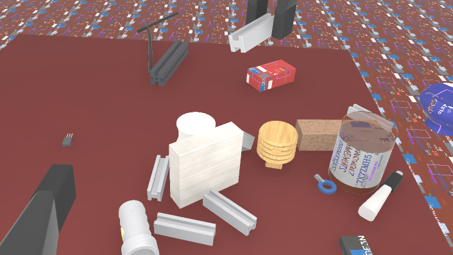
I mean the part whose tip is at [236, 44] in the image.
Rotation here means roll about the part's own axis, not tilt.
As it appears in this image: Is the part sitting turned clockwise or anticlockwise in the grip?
anticlockwise
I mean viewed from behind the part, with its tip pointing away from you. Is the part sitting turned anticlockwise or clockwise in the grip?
clockwise
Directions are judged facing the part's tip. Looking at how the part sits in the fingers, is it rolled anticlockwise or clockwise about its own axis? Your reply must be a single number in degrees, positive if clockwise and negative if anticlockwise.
-17.6
